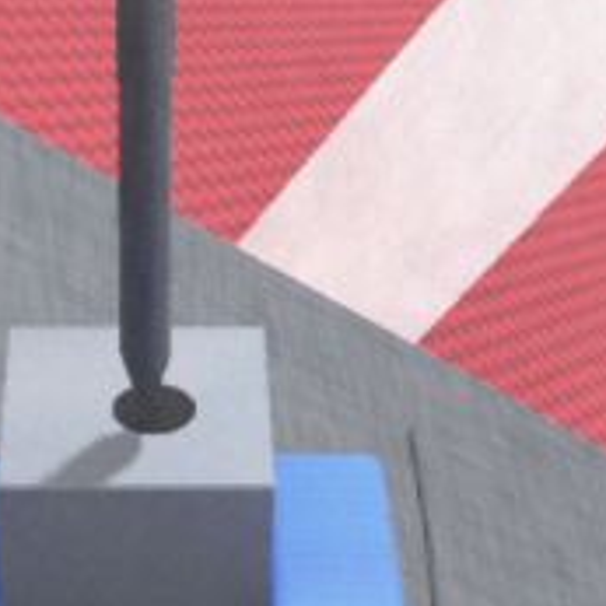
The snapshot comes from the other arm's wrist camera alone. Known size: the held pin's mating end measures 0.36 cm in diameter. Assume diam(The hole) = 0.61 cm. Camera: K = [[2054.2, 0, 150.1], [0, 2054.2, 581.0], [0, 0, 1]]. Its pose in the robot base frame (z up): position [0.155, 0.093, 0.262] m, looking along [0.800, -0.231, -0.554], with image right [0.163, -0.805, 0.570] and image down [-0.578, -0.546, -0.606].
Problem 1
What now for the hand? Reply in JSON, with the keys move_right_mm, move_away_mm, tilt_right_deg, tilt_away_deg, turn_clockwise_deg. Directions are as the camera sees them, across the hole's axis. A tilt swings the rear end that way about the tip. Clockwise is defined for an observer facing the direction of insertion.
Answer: {"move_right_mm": 0.6, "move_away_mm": 1.9, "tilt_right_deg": 0, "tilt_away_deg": 0, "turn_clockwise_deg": 0}
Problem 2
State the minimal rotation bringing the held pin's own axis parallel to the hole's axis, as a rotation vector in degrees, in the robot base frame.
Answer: [0, 0, 0]
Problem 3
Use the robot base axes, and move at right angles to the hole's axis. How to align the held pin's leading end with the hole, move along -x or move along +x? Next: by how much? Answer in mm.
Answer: +x, 2.0 mm
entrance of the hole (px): [153, 408]
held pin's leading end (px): [145, 414]
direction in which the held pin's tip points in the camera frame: [0.00, 0.74, 0.67]
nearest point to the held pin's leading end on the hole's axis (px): [153, 398]
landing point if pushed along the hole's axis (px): [145, 425]
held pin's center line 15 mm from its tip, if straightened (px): [145, 232]
